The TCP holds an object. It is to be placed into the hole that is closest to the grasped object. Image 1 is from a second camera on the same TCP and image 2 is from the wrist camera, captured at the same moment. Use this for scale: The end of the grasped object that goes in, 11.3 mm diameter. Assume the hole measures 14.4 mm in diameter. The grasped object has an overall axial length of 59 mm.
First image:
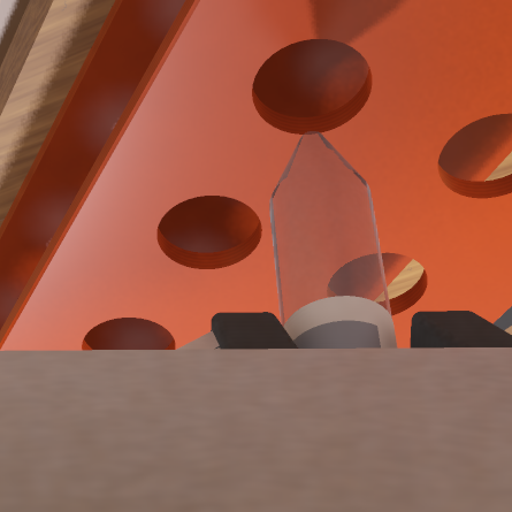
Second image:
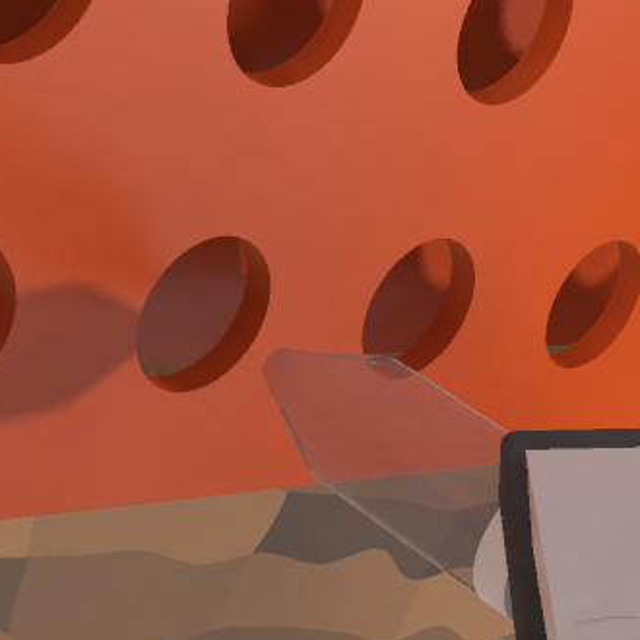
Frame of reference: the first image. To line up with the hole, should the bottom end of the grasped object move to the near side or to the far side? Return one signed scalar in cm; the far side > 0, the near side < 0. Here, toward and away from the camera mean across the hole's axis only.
0.0
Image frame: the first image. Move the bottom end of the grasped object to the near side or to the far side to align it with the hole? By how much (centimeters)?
0.0 cm
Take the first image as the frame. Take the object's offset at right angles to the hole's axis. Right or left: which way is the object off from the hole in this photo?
It's off to the left.
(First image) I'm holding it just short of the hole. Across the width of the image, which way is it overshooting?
To the left.
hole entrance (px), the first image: [311, 88]
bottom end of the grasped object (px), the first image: [311, 140]
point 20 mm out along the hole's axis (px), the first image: [328, 207]
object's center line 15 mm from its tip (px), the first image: [324, 234]
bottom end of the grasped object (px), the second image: [275, 364]
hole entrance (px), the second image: [204, 315]
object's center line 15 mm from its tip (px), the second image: [400, 449]
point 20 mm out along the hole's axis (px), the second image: [365, 425]
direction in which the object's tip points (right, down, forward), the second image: [-0.66, -0.49, 0.57]
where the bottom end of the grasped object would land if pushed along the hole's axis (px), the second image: [210, 319]
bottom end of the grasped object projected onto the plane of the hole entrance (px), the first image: [305, 92]
